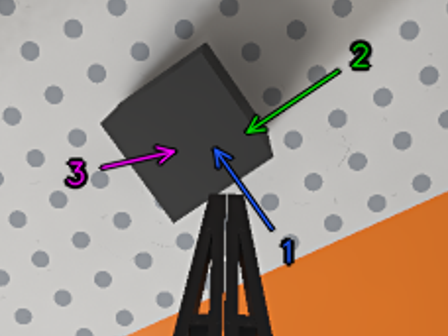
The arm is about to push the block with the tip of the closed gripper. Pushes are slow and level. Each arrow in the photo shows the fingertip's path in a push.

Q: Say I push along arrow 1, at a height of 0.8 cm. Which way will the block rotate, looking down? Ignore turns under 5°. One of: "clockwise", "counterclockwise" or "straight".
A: straight

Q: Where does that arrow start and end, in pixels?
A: From (271, 229) to (215, 149)
